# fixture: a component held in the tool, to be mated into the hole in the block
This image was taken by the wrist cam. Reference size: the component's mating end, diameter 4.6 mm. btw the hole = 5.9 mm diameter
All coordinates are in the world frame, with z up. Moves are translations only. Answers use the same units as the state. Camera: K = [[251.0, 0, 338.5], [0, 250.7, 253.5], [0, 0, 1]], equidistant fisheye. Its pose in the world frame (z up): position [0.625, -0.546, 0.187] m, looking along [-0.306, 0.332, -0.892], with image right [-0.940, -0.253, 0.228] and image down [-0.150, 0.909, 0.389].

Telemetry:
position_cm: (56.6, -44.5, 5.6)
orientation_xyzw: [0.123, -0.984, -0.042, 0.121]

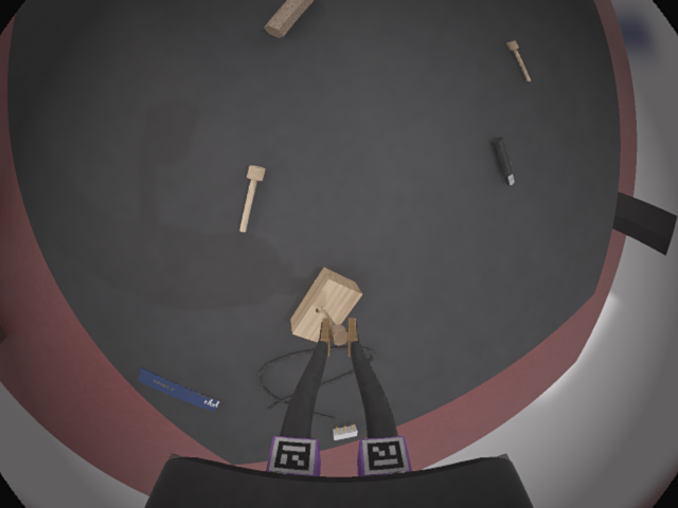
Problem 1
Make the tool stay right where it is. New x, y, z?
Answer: (56.6, -44.5, 5.6)

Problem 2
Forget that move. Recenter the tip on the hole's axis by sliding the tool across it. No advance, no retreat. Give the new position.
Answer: (56.5, -44.1, 5.6)
